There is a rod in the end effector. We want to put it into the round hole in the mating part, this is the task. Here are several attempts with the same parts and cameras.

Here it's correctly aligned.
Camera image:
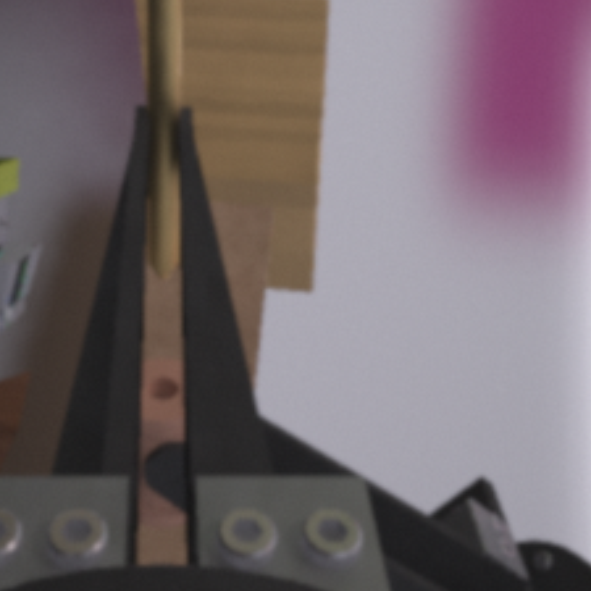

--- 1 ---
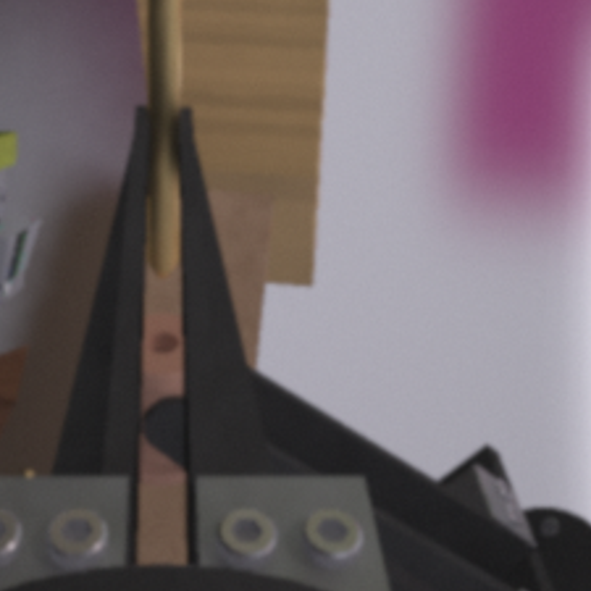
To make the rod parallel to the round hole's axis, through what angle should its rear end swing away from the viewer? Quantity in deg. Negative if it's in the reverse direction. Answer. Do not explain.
0

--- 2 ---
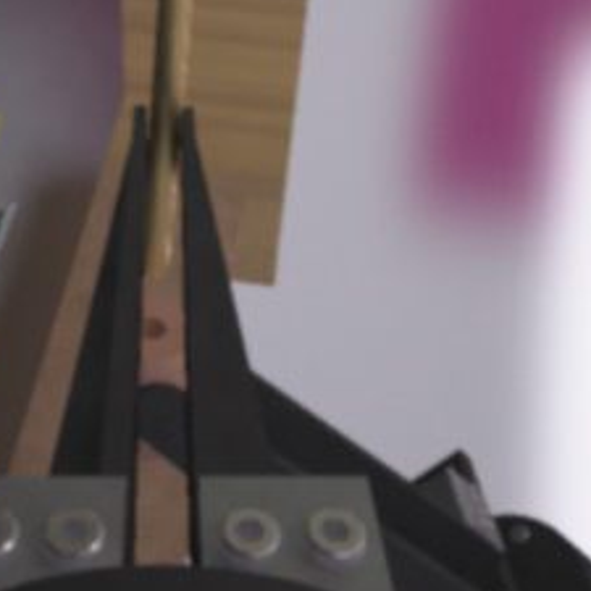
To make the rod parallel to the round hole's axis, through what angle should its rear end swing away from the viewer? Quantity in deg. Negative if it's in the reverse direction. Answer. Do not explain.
0

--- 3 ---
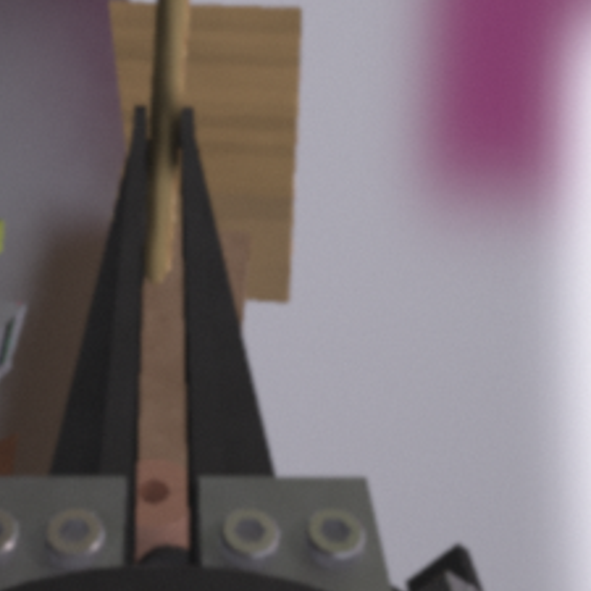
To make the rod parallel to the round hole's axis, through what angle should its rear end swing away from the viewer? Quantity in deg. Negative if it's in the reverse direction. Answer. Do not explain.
-6

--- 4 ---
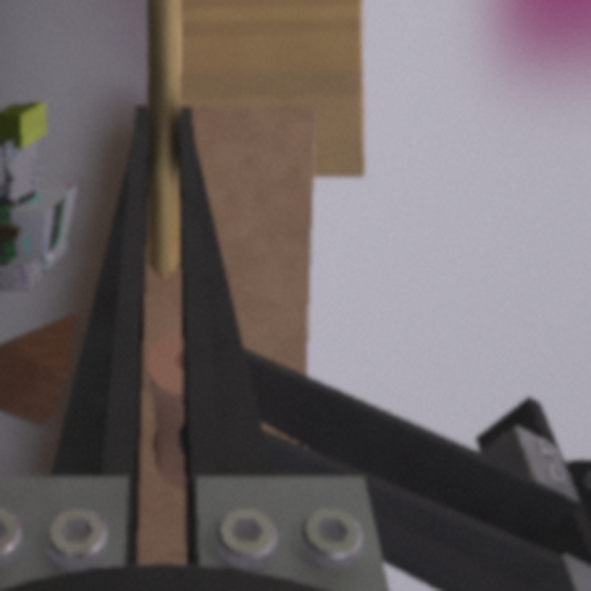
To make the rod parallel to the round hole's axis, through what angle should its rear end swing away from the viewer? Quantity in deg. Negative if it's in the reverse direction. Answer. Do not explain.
-6

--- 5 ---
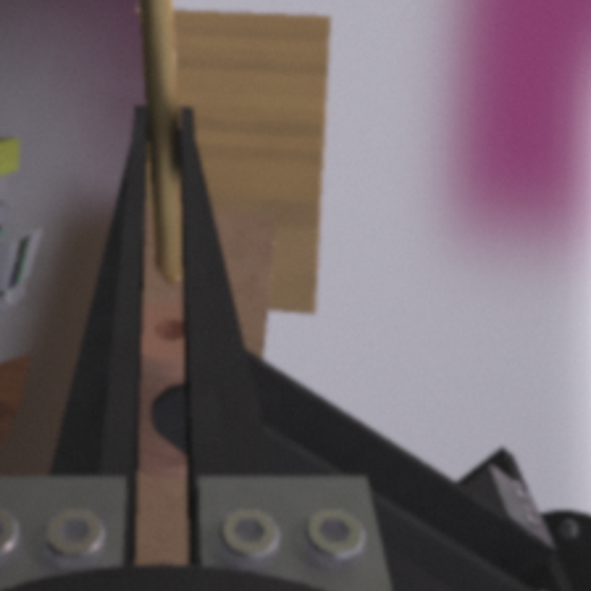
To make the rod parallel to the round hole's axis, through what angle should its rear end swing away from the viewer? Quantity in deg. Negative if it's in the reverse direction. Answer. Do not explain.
-3

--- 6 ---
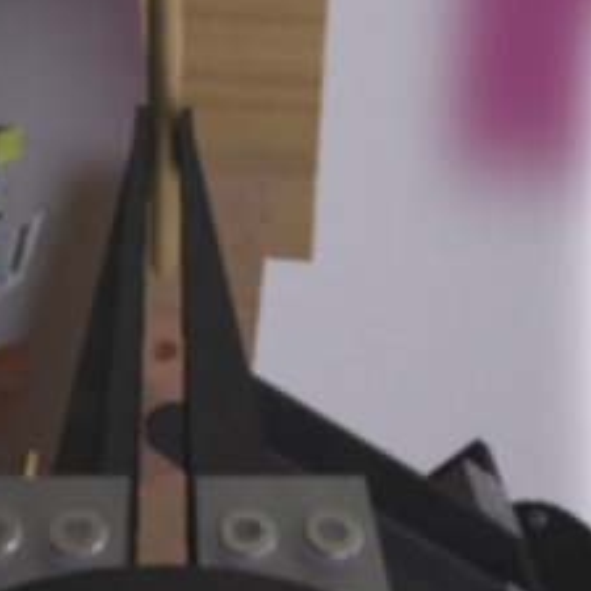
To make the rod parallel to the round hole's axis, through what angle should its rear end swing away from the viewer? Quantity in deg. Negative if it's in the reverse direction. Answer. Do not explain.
-2

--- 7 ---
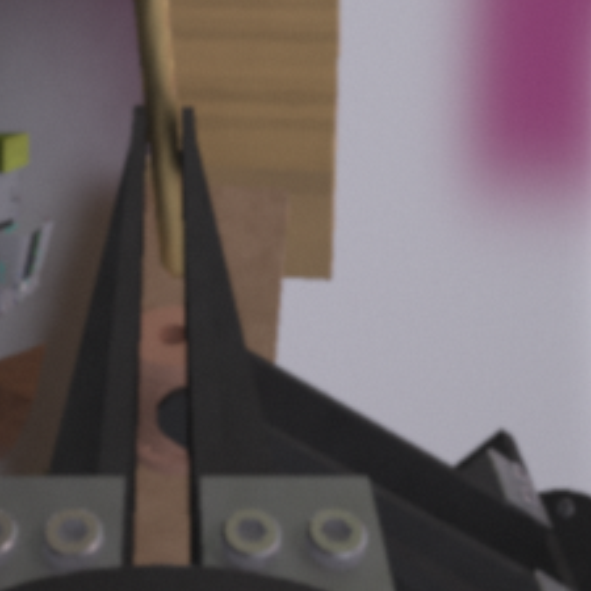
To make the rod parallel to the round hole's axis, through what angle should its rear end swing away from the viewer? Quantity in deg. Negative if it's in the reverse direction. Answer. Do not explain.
0
